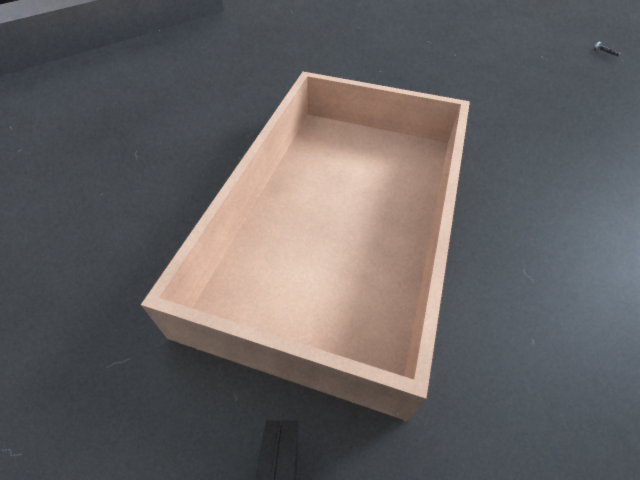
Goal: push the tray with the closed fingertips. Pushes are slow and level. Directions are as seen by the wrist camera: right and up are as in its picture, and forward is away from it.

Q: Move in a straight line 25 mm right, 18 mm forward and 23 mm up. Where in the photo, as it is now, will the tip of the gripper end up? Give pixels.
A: [362, 340]

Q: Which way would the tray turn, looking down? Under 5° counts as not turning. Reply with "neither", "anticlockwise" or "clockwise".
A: anticlockwise

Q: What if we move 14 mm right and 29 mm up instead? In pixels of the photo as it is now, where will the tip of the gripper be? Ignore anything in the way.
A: [331, 334]
